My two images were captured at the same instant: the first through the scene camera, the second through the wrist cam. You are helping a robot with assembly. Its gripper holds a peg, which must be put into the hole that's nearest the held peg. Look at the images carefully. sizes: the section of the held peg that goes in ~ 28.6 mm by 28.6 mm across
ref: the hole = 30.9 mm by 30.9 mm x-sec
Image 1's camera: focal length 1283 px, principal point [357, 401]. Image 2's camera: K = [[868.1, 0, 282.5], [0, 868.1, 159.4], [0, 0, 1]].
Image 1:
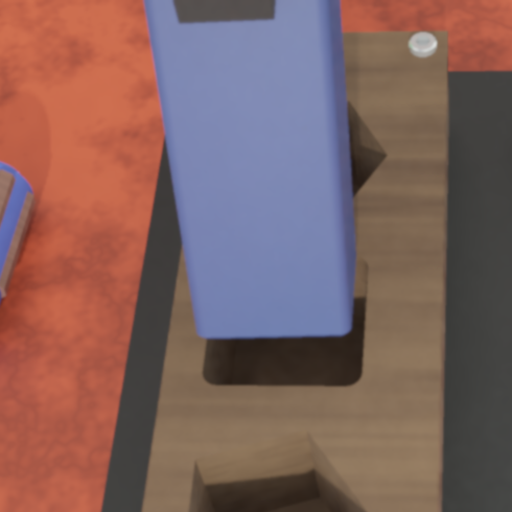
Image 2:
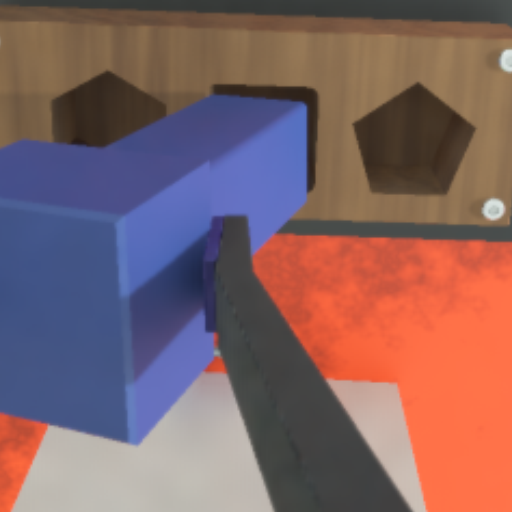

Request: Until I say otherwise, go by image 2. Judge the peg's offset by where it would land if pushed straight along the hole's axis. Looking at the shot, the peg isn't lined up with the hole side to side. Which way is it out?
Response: Left
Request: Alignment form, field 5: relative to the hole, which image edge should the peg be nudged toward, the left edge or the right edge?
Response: Right edge
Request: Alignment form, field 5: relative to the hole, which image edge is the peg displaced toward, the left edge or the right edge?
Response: Left edge
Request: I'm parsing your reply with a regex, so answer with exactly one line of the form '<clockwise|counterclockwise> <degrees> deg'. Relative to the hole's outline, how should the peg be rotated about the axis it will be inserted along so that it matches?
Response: clockwise 2 deg
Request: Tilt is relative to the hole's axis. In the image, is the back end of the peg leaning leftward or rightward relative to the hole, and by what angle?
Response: Leftward, 20°
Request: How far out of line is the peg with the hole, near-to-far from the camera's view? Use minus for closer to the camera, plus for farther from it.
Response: +0.7 mm
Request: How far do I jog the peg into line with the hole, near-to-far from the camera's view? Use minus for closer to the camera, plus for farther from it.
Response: -0.7 mm
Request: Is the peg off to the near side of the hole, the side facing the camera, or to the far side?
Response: far
